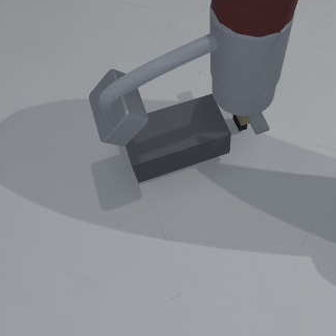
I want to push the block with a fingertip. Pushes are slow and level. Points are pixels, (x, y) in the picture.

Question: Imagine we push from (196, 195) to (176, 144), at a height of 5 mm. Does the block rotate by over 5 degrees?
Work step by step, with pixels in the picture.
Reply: In the picture, it goes mostly up.
The center of mass is at (175, 137). Projected to the push's height, it's at (176, 144).
The push's line passes through the center of mass.
Pushing up, through the center of mass, slides it with almost no turn.
Answer: No.
